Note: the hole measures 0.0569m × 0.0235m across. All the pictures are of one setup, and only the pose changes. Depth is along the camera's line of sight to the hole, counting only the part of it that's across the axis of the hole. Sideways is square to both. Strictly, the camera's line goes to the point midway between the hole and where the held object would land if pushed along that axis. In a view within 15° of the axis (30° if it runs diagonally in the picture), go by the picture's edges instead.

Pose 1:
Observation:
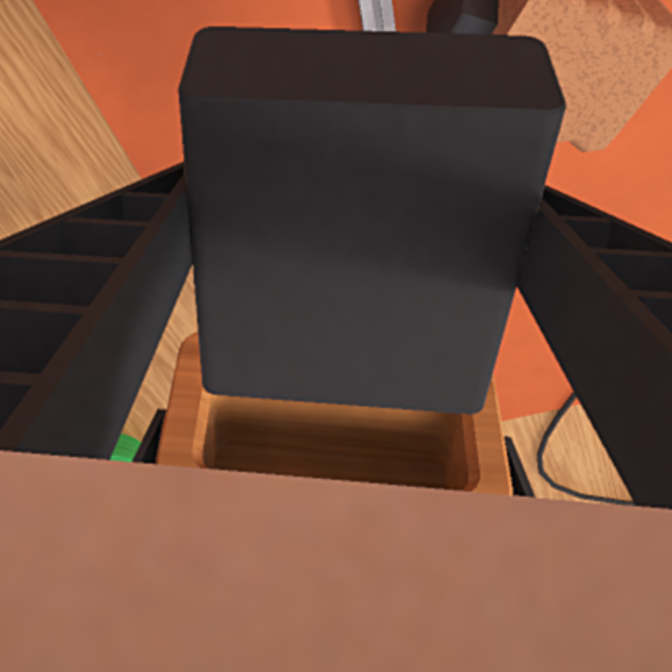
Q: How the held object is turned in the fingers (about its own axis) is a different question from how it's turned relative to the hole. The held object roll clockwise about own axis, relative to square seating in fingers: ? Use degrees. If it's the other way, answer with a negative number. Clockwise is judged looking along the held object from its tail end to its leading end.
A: 0.0
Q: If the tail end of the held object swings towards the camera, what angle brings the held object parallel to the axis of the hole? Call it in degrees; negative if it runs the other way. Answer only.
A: 0.0
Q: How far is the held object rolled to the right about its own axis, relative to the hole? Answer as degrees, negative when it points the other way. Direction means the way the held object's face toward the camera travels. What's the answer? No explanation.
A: 0.0
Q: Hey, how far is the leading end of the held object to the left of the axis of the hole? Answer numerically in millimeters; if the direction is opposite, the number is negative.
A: -0.1
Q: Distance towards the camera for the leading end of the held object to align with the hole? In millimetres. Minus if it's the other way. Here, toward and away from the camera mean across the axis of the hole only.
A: +0.8
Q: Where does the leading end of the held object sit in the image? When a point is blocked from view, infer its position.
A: (341, 361)

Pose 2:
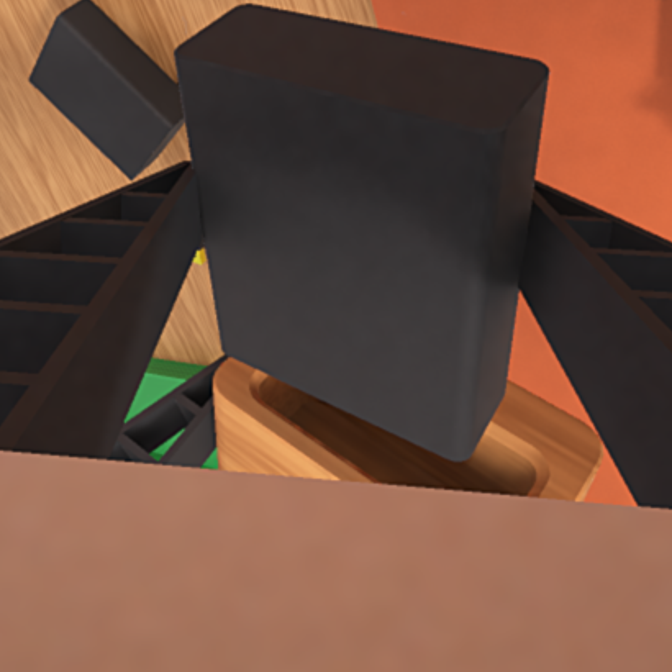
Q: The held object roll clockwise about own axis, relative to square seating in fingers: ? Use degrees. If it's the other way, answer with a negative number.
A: +29.0
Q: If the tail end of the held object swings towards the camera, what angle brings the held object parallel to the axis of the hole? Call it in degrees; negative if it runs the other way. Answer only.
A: +2.1
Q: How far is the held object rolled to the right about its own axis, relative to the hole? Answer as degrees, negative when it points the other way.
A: +5.5
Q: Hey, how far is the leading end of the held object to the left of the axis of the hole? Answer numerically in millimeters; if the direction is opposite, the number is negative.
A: +8.6
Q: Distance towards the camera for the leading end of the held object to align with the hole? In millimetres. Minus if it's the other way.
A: +1.9
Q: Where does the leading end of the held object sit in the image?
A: (356, 368)

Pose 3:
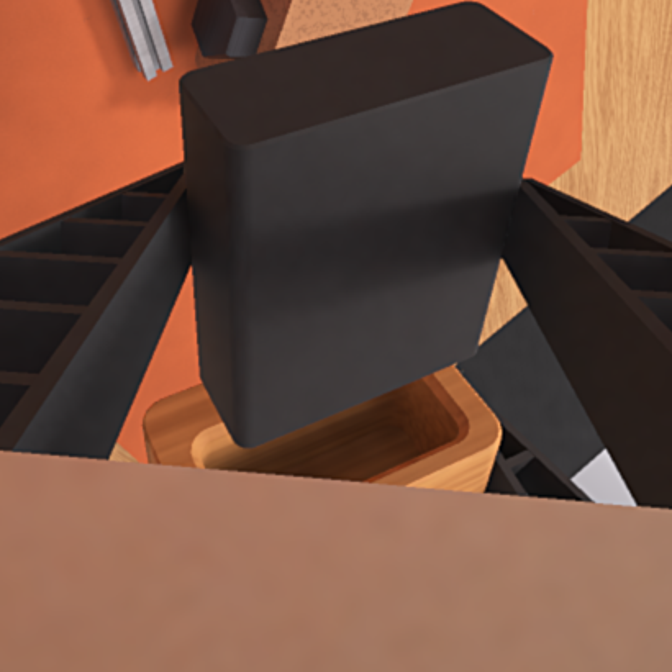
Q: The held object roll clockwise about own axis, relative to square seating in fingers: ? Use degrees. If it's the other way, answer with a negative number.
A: -30.9
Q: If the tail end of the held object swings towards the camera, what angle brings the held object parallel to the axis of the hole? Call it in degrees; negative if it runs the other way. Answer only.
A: 0.0
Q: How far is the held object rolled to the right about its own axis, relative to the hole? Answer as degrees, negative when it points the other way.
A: 0.0
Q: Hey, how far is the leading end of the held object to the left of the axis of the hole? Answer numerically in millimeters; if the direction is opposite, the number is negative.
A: -0.3
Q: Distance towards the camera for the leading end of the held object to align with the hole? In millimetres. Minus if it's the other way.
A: -0.4
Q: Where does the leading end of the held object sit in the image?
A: (339, 361)

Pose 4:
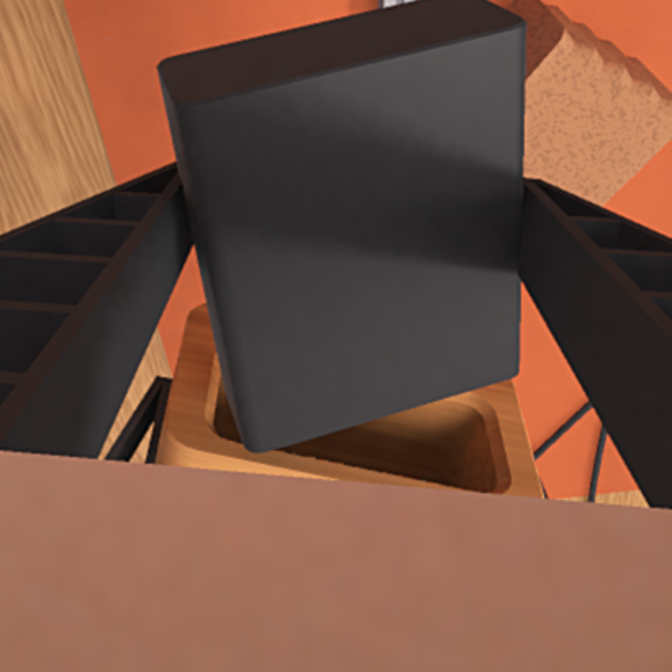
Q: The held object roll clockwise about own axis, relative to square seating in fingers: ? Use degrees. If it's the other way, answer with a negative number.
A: -20.1
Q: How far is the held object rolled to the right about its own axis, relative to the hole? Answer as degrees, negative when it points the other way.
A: +19.2
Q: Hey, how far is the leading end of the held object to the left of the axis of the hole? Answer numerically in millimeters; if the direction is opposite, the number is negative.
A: +0.2
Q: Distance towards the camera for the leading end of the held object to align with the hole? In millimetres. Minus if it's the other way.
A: +0.1
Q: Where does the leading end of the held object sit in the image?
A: (368, 379)

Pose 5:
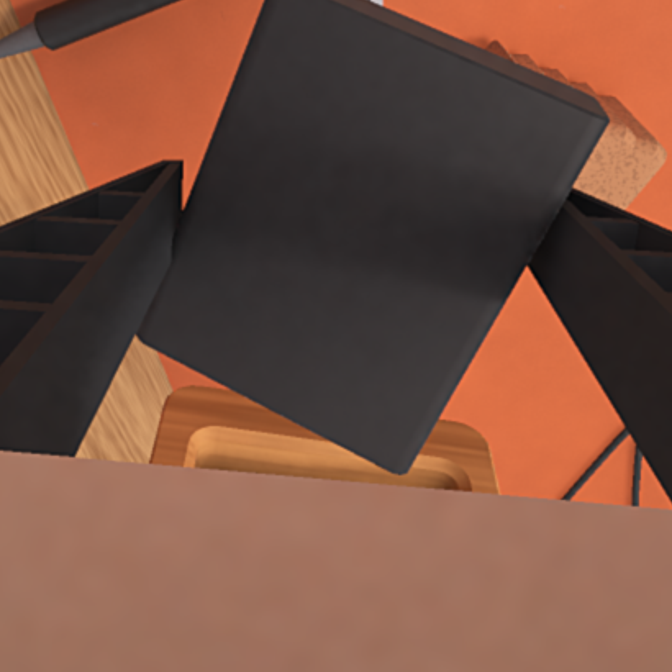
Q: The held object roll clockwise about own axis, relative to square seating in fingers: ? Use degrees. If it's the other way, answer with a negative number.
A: +10.9
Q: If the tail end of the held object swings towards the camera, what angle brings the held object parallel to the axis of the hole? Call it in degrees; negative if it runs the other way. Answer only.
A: +9.8
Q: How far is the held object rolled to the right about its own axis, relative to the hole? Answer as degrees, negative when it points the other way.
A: -13.3
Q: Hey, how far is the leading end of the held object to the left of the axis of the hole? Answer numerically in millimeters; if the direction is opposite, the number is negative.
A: +13.5
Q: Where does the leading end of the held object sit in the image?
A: (278, 380)

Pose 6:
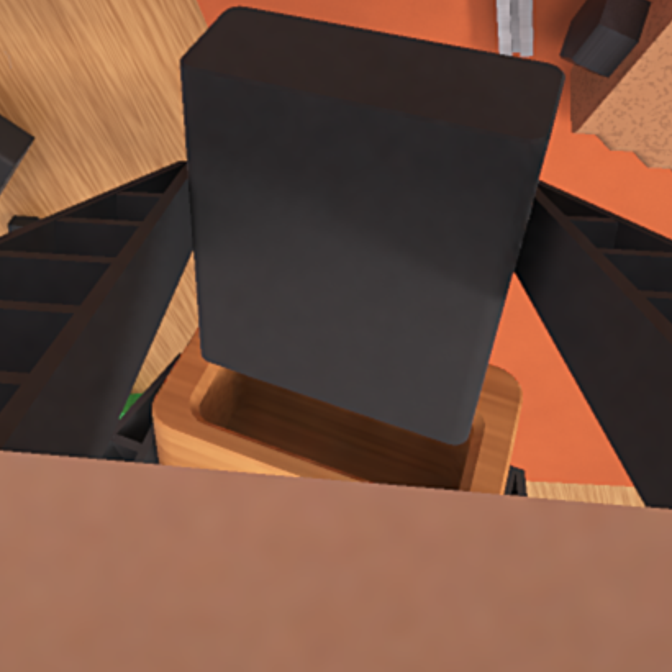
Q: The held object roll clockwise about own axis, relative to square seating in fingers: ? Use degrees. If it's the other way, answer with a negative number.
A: +17.4
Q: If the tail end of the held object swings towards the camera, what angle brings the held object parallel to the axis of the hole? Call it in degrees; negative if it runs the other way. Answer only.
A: 0.0
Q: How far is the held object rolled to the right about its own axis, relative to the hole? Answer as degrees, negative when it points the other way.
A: 0.0
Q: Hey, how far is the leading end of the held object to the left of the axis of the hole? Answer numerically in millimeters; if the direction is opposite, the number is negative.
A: -0.2
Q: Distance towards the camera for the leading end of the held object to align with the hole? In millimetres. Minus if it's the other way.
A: +0.6
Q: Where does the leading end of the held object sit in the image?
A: (340, 361)

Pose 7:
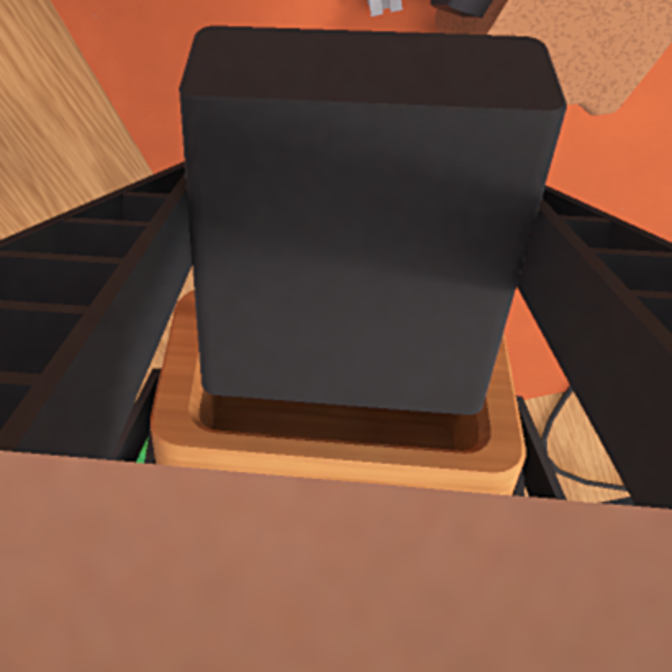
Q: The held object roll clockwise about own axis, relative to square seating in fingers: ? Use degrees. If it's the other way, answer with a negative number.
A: 0.0
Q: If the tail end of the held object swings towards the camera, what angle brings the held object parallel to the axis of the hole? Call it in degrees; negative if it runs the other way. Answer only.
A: 0.0
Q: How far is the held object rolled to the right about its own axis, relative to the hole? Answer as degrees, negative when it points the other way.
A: 0.0
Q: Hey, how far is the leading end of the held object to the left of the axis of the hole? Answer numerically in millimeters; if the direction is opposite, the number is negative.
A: 0.0
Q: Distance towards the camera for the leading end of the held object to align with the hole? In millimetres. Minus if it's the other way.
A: 0.0
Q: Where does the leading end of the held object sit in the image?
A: (340, 361)

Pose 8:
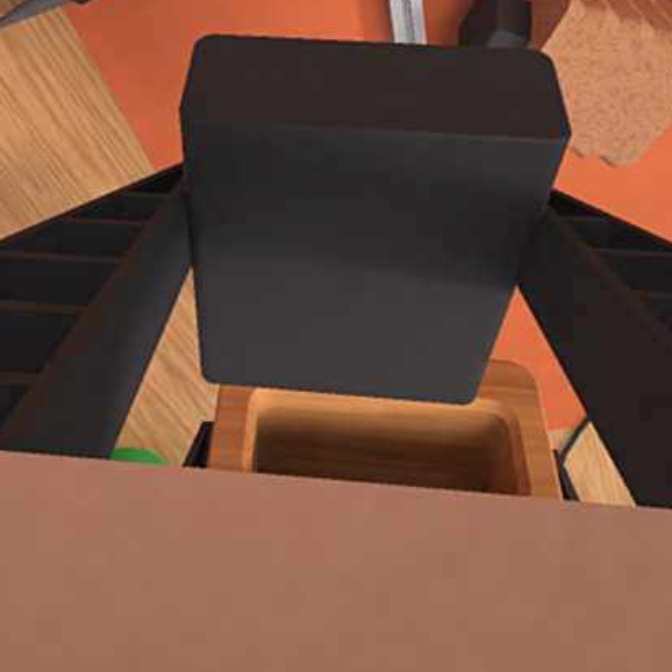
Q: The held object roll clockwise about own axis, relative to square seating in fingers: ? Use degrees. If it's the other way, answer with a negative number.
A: +0.1
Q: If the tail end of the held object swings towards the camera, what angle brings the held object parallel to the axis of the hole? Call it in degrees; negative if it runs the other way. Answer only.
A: -6.8
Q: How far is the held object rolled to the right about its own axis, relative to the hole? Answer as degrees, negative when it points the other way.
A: 0.0
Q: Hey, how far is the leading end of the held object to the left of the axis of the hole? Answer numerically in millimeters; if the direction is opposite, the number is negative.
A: +11.8
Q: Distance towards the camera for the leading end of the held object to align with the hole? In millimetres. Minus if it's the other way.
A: +2.9
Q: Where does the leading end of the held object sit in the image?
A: (337, 349)
